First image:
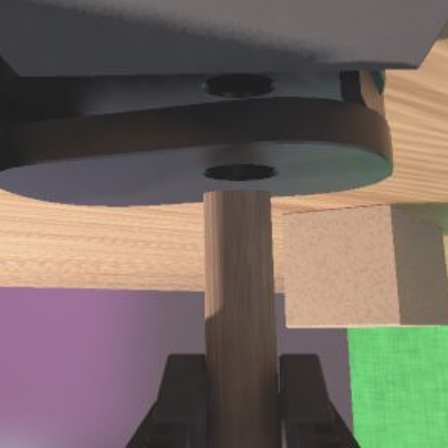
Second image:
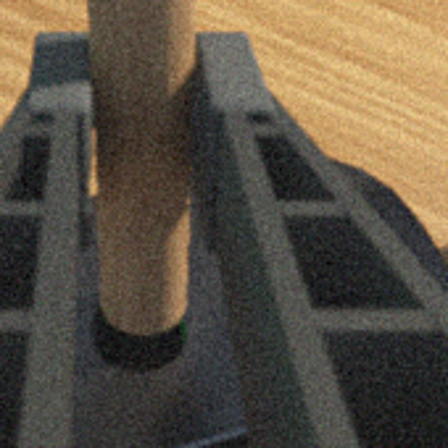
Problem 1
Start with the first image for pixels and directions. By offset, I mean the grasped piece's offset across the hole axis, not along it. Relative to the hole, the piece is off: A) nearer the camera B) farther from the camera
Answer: B
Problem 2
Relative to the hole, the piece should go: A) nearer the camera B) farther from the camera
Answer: A
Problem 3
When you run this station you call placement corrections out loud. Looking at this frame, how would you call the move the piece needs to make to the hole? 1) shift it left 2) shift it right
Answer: 2
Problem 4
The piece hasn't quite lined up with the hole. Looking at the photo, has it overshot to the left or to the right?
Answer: It has overshot to the left.
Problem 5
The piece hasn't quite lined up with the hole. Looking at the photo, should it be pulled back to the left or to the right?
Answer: It should be pulled back to the right.
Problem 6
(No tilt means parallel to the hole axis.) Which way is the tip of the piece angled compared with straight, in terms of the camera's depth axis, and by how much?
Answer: Toward the camera, 5°
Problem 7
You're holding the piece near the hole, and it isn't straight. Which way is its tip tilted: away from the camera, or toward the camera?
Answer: toward
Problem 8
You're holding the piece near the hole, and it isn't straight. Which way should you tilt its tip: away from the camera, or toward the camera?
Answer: away
